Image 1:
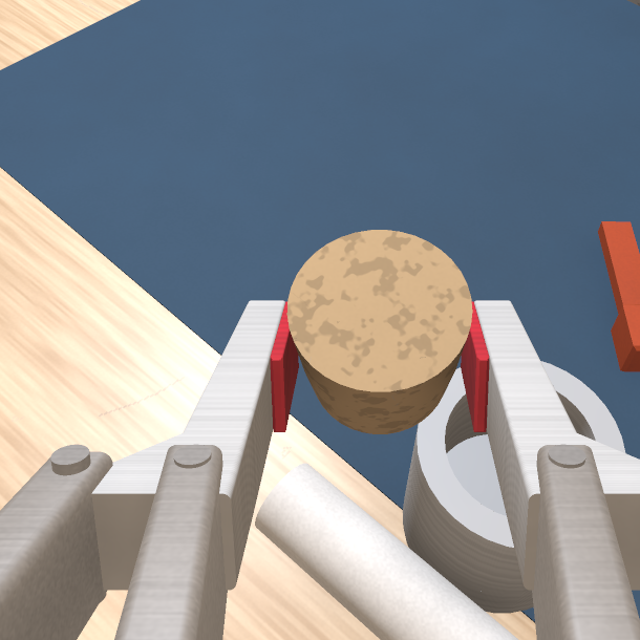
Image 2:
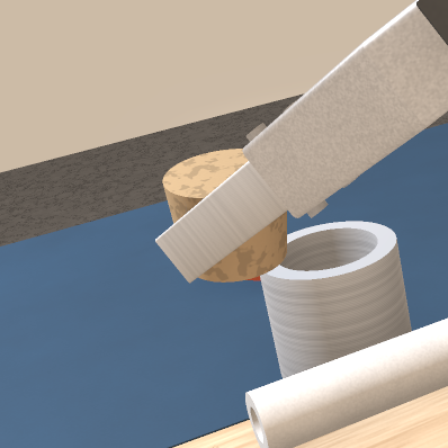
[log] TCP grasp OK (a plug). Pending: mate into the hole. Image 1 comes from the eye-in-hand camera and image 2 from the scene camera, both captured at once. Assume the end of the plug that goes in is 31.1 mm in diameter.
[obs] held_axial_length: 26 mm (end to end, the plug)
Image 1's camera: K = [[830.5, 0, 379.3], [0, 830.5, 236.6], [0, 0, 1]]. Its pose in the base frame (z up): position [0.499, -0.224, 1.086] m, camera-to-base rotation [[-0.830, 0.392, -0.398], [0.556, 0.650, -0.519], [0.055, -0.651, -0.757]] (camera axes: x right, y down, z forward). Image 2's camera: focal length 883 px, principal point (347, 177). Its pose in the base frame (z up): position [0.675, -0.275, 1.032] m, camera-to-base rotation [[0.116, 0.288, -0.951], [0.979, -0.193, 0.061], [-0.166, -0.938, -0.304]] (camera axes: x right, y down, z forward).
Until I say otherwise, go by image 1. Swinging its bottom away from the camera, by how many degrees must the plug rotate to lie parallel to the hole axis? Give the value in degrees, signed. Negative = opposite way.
-7
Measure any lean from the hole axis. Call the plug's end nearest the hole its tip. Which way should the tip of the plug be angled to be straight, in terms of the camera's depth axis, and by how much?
Toward the camera, 7°
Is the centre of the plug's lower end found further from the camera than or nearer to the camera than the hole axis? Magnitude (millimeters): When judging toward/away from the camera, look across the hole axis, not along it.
2.6 mm further
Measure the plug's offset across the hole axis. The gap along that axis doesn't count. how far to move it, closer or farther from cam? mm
closer, 2.6 mm
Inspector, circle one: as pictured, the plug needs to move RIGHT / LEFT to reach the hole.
Right
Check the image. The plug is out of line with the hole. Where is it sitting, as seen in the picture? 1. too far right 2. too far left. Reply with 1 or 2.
2
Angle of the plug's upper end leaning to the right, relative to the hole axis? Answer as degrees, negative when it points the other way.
-1
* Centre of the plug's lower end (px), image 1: (379, 368)
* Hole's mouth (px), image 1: (521, 444)
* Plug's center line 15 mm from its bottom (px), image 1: (379, 334)
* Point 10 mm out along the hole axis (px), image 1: (530, 421)
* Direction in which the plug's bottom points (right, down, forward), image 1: [0.00, 0.56, 0.83]
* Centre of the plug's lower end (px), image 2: (237, 256)
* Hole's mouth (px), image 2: (326, 248)
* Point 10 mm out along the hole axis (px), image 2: (321, 218)
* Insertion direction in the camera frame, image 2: [0.17, 0.94, 0.30]
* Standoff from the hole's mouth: 10.5 mm
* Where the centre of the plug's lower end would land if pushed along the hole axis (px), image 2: (244, 290)
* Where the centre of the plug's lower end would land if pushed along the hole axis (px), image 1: (377, 394)
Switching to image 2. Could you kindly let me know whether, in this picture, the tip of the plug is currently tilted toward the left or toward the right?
The tip is tilted toward the left.
